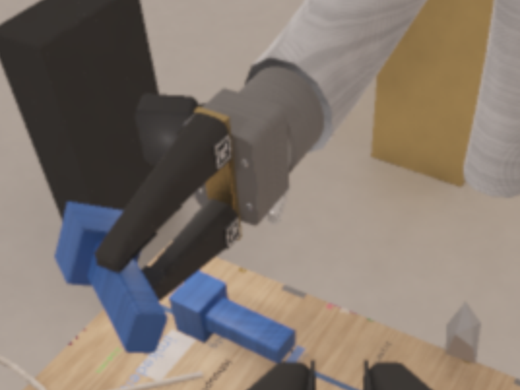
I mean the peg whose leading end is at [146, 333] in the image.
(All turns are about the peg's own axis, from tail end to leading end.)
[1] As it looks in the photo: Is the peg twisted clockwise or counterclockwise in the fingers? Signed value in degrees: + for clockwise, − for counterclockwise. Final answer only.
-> 29
